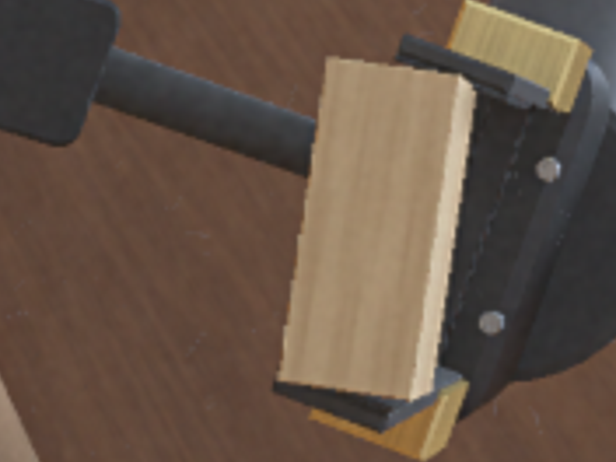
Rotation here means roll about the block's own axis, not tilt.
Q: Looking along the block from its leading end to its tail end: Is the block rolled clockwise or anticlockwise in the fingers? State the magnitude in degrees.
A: Anticlockwise, 12.2 degrees
